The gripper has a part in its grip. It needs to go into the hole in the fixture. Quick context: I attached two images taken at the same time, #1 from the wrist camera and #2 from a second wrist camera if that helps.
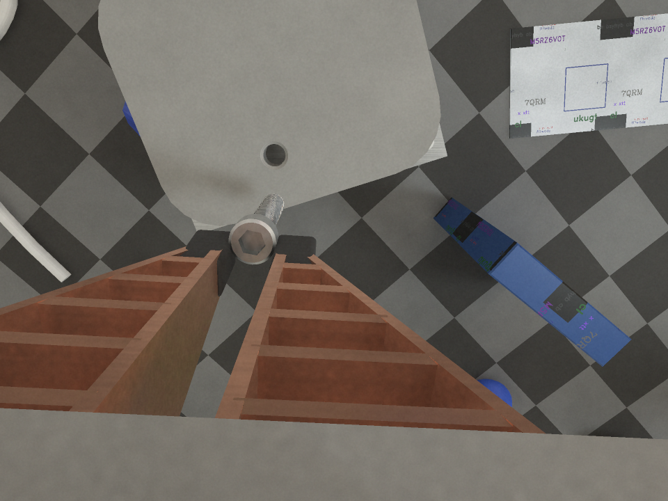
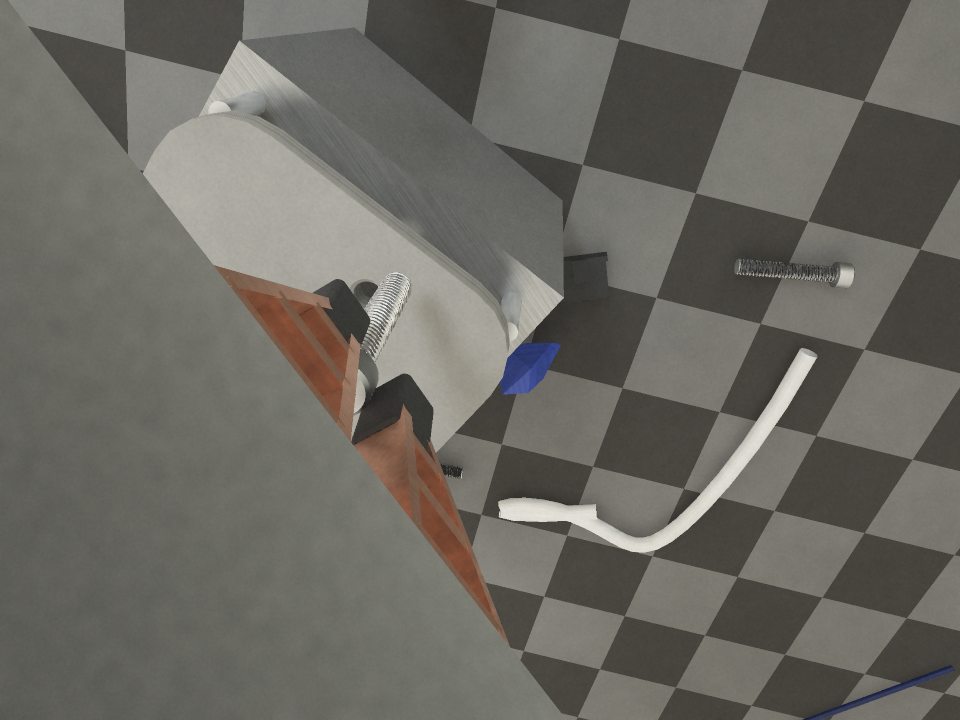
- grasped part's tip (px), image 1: (273, 203)
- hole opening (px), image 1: (274, 155)
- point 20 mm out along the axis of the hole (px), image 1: (265, 162)
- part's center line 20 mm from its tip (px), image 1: (264, 219)
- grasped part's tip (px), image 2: (397, 286)
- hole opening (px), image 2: (367, 297)
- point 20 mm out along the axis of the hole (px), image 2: (340, 337)
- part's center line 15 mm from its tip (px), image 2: (379, 318)
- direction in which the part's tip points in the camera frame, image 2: [0.10, -0.46, 0.88]
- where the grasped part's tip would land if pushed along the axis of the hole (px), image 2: (409, 265)
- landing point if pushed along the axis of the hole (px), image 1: (277, 196)

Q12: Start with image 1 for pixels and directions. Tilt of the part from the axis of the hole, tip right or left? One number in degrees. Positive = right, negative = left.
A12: 0.0

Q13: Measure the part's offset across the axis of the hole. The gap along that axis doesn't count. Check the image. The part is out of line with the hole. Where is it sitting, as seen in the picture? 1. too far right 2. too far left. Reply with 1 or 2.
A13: 1

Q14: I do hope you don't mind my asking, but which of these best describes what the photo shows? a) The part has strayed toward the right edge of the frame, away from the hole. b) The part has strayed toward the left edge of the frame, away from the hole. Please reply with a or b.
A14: a

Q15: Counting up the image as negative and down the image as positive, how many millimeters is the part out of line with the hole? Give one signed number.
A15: +12.0 mm
